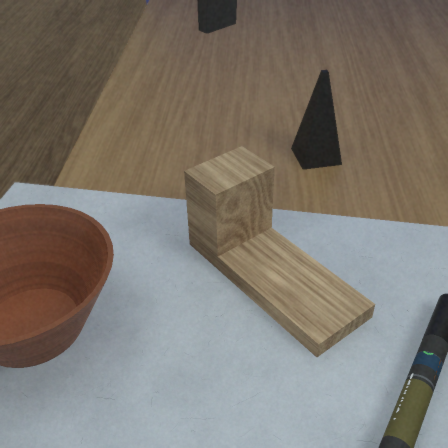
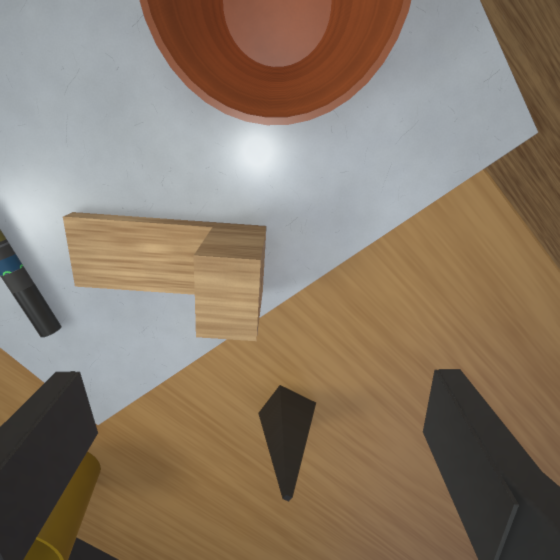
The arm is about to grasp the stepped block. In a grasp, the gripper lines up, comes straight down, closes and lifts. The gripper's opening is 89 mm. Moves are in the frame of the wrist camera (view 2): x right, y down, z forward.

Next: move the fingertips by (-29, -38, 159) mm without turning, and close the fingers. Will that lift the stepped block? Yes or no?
Yes

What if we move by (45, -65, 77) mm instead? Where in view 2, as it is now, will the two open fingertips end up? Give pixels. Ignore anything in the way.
(269, 211) and (457, 208)

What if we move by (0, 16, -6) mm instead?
(76, 475) and (438, 474)

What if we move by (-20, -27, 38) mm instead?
(88, 296) and (330, 293)

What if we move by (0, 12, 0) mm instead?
(90, 446) and (427, 446)

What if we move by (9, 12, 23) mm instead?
(152, 417) and (426, 416)

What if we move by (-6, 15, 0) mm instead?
(66, 459) and (404, 458)
